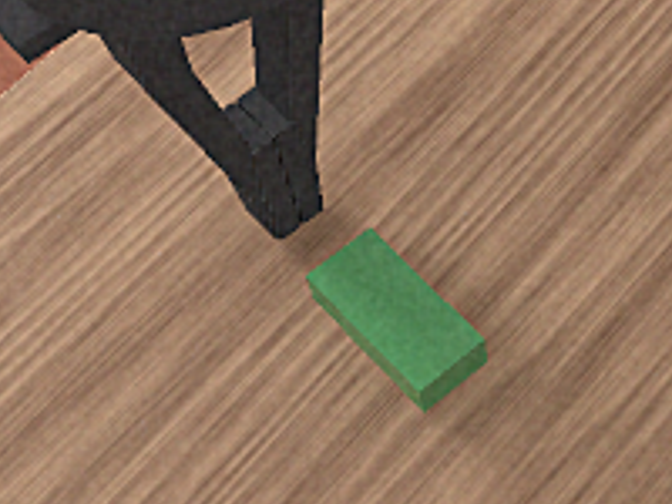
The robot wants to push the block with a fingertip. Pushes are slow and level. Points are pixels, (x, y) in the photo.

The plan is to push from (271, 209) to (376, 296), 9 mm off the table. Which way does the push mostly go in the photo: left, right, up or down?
right

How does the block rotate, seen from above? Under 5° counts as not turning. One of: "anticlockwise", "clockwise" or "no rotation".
no rotation
